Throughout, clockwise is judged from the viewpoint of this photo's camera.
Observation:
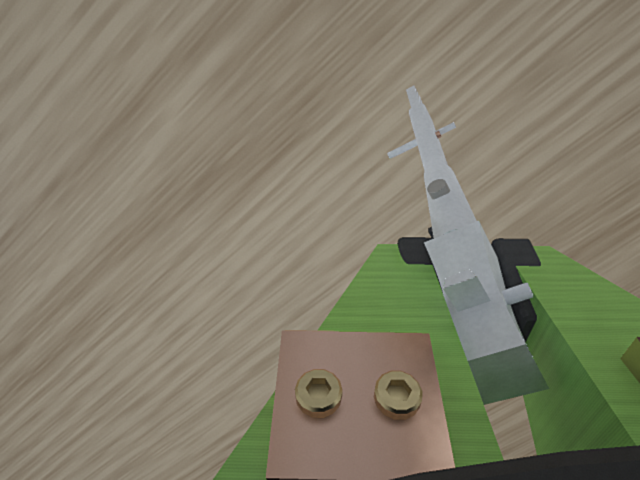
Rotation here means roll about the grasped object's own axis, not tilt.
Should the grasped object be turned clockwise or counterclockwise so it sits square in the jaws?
clockwise
